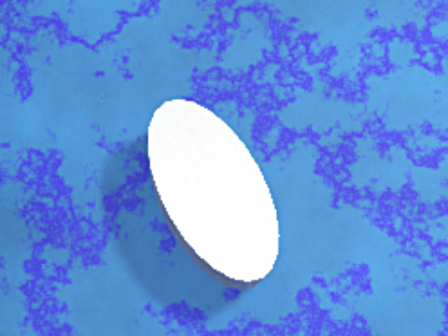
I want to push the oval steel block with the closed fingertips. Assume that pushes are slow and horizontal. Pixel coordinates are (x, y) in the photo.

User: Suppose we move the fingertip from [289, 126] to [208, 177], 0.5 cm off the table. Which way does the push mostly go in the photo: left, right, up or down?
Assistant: left

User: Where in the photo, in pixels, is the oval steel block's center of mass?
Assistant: [211, 198]

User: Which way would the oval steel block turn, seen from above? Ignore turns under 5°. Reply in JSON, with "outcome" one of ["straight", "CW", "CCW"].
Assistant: {"outcome": "CCW"}
